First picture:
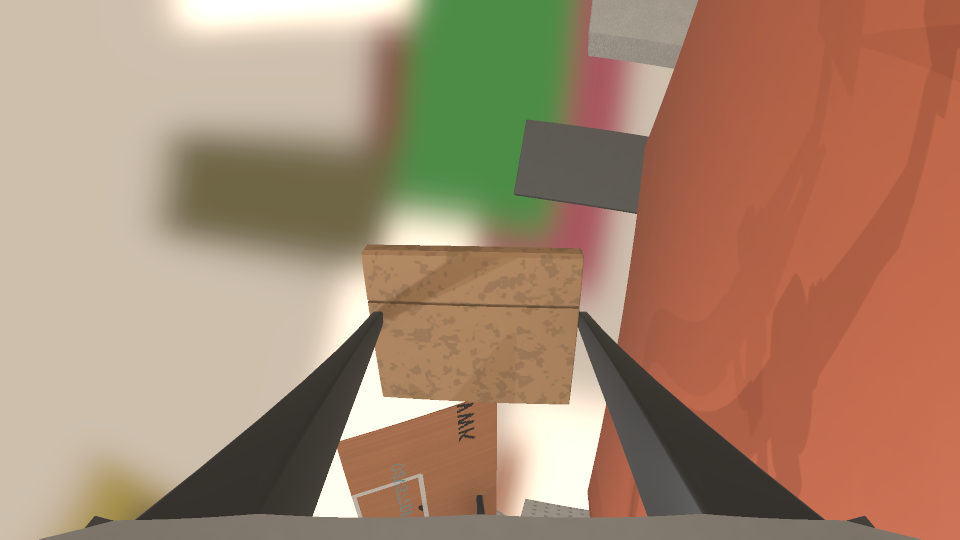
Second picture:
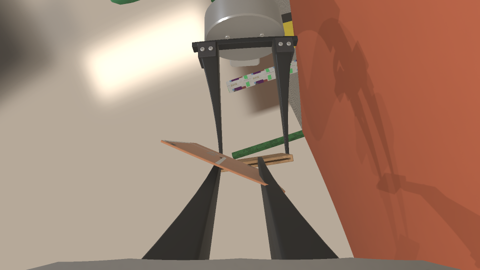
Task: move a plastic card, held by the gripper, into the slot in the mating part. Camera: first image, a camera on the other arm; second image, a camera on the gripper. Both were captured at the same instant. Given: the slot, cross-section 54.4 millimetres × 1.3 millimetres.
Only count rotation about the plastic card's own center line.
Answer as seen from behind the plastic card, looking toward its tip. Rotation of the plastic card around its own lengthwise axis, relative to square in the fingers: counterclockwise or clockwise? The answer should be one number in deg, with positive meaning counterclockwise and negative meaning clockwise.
-23
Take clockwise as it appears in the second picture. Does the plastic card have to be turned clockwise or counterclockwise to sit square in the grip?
Counterclockwise
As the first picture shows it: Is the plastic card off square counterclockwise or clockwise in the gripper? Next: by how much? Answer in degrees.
Counterclockwise, 23 degrees
